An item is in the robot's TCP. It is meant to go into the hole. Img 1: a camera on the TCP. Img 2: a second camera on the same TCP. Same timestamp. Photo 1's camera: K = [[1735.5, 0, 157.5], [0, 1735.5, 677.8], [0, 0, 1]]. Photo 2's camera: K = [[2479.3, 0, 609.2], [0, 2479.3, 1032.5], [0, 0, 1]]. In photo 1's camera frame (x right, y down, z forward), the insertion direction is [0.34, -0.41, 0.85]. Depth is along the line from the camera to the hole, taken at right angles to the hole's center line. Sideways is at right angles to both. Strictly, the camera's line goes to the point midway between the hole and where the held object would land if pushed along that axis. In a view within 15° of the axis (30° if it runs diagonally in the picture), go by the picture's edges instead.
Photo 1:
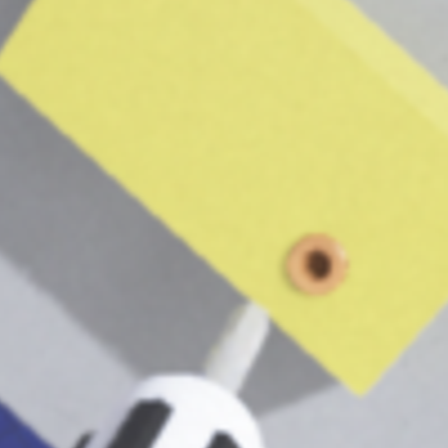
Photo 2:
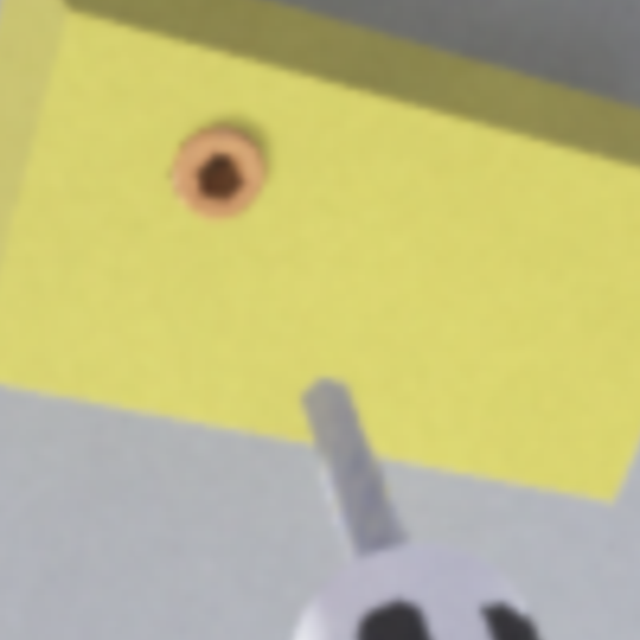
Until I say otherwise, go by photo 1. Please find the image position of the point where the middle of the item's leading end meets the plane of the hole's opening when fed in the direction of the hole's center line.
(331, 256)
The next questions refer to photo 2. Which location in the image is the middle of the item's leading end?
(326, 400)
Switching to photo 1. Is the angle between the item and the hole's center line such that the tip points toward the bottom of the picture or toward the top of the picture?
Up
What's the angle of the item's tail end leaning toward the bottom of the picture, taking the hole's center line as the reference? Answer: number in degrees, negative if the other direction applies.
6
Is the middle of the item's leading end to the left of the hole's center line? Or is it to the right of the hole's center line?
Right
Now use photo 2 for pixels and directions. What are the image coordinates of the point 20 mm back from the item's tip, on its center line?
(373, 534)
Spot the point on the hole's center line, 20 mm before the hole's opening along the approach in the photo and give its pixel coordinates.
(292, 291)
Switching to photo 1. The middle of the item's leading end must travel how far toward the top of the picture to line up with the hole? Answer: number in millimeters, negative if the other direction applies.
-1.3
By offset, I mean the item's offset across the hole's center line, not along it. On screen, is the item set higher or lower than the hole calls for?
higher
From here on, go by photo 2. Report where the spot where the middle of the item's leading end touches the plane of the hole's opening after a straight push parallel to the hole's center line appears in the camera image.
(205, 200)
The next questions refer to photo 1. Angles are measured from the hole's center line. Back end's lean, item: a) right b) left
a
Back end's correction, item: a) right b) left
b
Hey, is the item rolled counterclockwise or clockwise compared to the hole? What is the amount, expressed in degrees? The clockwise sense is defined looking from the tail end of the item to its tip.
Unclear from this view: somewhere between 7° clockwise and 24° counterclockwise. A closer look or another angle would help.
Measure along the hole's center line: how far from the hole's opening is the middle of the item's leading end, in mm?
33.0 mm
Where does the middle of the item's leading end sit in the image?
(251, 319)
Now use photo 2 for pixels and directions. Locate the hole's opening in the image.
(221, 177)
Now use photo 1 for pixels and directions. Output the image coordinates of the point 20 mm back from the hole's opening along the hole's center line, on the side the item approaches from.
(269, 302)
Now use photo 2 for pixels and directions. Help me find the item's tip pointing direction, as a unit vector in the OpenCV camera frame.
[-0.24, -0.63, 0.74]
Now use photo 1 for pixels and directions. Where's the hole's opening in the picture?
(316, 265)
